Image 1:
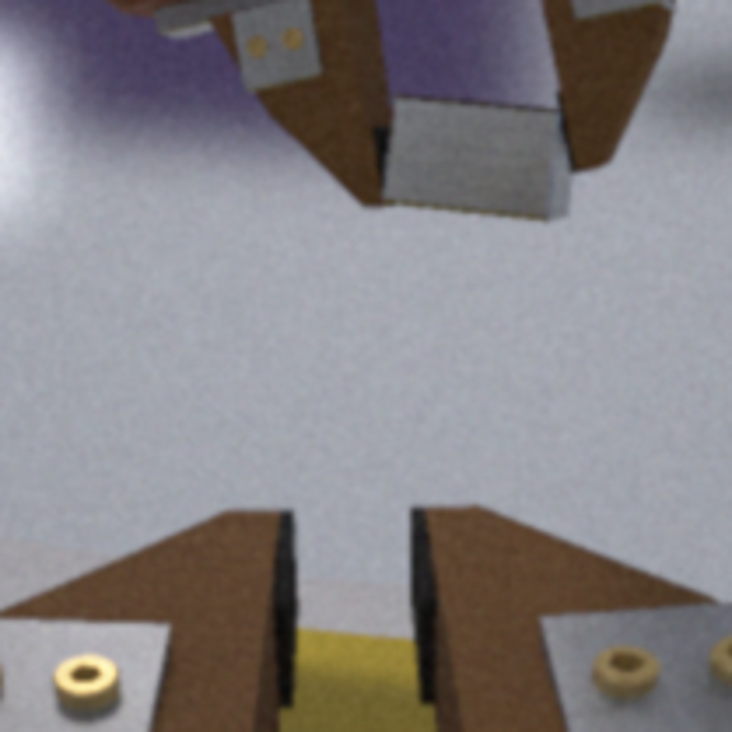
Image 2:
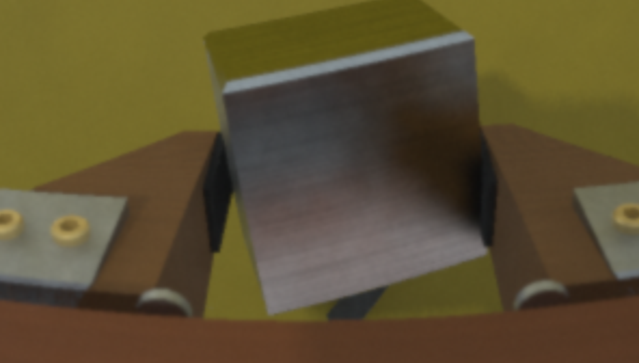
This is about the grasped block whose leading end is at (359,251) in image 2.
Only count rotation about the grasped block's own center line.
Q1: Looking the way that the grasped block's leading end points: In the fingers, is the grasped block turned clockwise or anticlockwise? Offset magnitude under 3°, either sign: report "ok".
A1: anticlockwise

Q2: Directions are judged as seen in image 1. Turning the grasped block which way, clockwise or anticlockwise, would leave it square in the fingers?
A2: anticlockwise

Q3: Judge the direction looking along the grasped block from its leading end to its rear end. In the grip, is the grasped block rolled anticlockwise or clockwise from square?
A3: clockwise

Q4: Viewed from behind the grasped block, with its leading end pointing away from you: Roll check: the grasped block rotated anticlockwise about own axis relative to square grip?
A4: yes
